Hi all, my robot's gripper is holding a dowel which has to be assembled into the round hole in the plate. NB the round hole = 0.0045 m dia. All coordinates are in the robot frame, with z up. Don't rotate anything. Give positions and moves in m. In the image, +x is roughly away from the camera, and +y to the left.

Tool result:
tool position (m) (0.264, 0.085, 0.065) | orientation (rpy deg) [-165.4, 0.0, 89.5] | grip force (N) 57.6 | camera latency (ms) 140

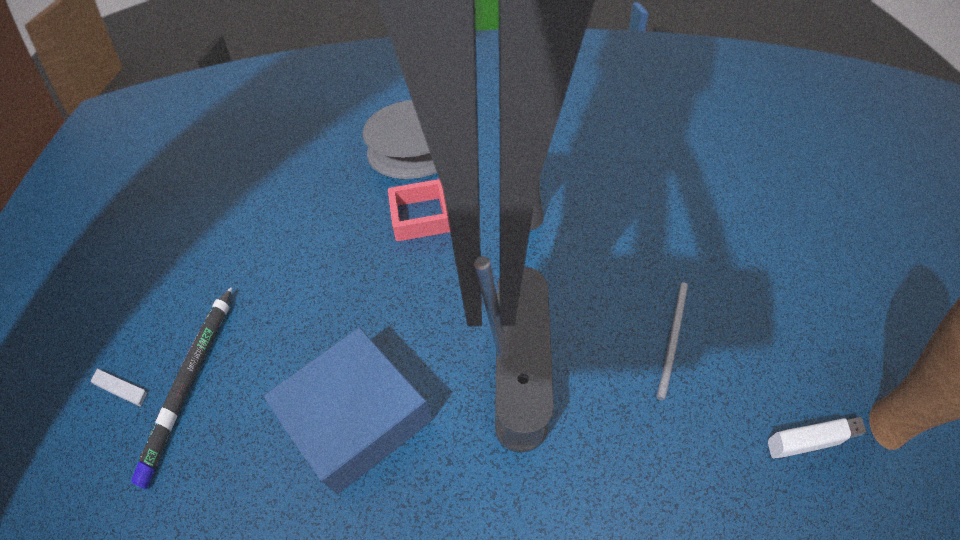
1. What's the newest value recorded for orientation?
[-165.4, 0.0, 89.5]

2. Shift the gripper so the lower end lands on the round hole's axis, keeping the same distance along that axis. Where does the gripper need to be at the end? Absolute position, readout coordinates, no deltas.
(0.256, 0.078, 0.065)
